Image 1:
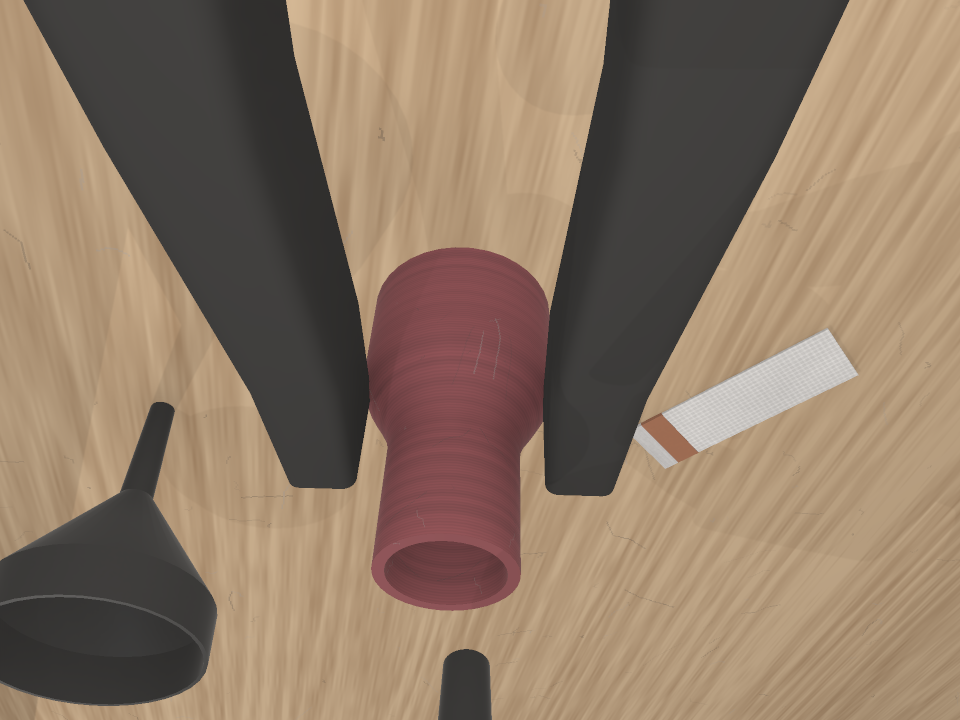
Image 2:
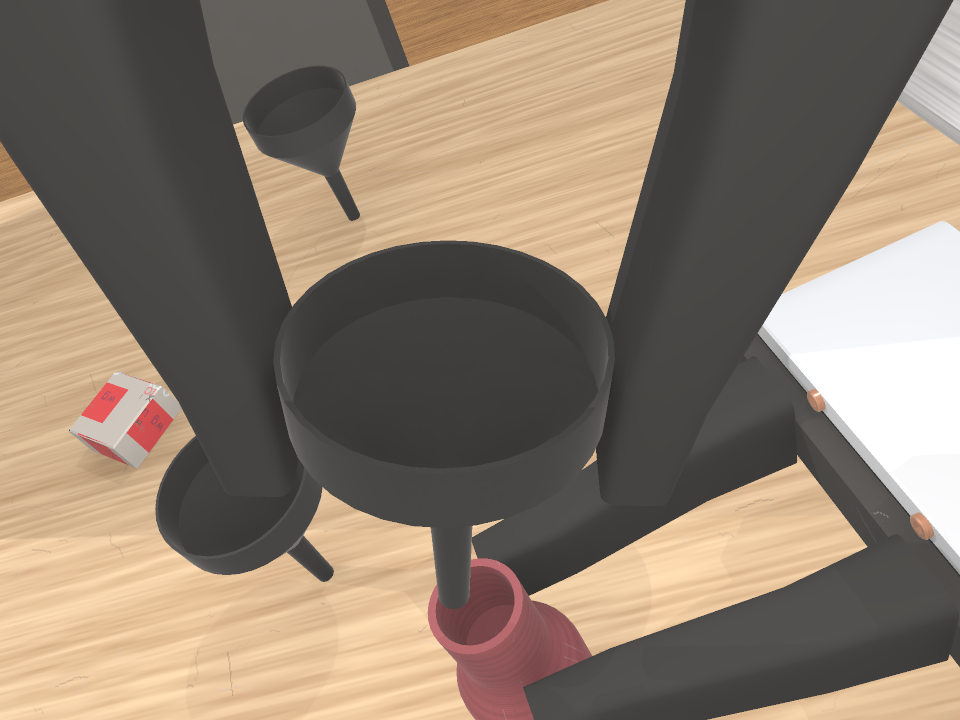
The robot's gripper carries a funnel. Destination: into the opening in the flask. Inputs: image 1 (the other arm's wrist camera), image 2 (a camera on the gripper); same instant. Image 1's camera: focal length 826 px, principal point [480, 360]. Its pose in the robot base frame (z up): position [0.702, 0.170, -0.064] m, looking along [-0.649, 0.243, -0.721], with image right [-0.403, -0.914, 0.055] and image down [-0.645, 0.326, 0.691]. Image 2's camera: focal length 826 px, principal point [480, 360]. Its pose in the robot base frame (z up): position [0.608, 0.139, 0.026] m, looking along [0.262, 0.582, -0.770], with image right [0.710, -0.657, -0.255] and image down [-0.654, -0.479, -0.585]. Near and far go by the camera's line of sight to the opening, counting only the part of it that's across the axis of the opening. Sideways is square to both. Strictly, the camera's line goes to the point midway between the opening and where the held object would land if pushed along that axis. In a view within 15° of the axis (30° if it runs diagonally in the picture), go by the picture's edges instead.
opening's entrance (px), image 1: [445, 574]
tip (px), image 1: [466, 666]
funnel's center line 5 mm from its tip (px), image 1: [465, 700]
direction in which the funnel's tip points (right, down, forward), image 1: [0.01, -0.45, 0.89]
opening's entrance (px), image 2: [474, 604]
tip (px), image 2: [453, 594]
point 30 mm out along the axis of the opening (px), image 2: [417, 528]
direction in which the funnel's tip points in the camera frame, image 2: [0.00, 0.72, 0.70]
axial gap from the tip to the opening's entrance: 1.15 cm
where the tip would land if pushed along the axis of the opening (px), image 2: [474, 620]
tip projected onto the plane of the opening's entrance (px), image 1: [470, 579]

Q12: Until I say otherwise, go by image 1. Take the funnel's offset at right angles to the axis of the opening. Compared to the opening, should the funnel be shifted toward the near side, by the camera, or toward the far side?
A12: Toward the near side, 0.9 mm.

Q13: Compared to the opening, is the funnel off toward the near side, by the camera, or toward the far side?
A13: Toward the far side, 0.9 mm.

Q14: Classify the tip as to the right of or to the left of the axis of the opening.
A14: right

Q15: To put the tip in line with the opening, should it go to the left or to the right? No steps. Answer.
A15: left

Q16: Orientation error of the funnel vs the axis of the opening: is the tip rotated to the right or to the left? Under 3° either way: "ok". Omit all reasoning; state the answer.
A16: ok

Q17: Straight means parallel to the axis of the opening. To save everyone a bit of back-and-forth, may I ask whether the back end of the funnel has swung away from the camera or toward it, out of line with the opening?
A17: Toward

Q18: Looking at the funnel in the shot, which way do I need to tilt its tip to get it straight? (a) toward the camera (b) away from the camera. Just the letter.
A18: a
